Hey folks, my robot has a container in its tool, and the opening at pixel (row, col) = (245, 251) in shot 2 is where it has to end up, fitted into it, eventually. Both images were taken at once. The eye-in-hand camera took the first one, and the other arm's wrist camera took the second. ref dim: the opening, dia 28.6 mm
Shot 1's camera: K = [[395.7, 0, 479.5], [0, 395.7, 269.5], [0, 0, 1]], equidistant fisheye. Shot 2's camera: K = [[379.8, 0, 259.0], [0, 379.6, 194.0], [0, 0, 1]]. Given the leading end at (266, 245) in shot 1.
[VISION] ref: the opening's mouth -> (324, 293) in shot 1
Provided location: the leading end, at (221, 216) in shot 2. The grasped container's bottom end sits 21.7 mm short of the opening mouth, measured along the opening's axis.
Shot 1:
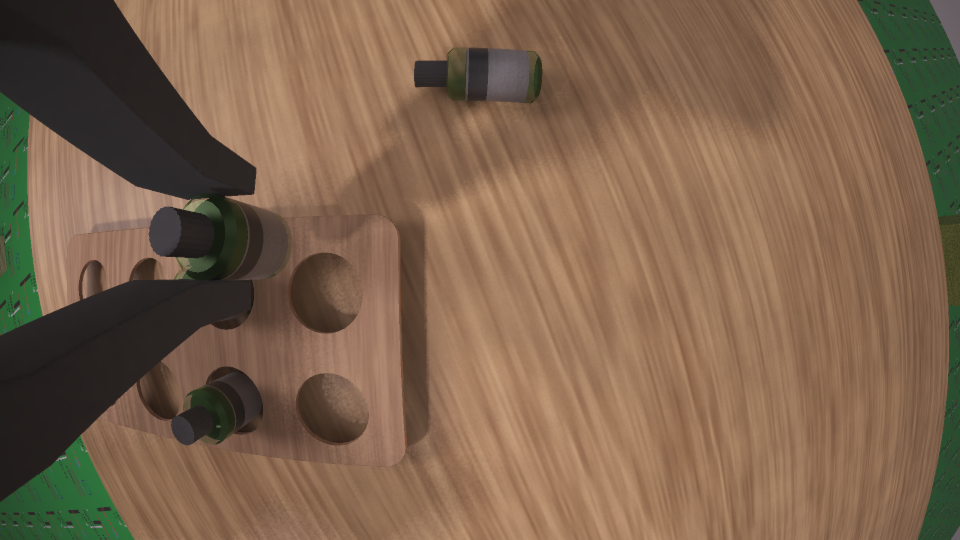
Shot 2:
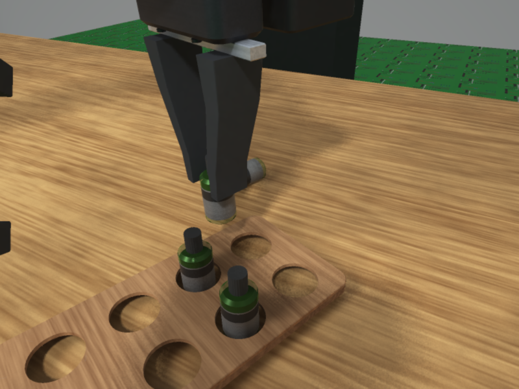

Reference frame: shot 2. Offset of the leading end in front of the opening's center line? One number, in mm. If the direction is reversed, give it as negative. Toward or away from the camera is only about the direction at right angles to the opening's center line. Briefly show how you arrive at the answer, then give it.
Shot 2: leading end at (221, 216), opening at (251, 245)
Shot 1: leading end at (266, 245), opening at (324, 293)
Let g be the gap along the axis, d the offset away from shot 2's camera, and s the offset to the right in shot 2
s ≈ -18.8 mm
In shot 2 it looks 19.6 mm out along the axis: 0.75 g + 0.66 d + 0.03 s = 19.6
In shot 1 it looks 16.2 mm out along the axis: 0.33 g - 0.65 d - 0.68 s = 16.2
Solving: g = 21.8 mm, d = 5.8 mm
Final answer: -5.8
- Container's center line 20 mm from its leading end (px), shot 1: (230, 240)
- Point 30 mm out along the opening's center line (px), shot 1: (289, 298)
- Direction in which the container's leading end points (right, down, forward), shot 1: [-0.02, 0.01, 1.00]
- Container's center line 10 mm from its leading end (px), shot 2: (219, 204)
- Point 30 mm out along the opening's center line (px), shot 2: (249, 209)
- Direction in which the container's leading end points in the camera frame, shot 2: [0.05, 0.82, 0.57]
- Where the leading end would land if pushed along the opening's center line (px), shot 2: (223, 241)
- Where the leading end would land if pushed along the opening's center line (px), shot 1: (293, 249)
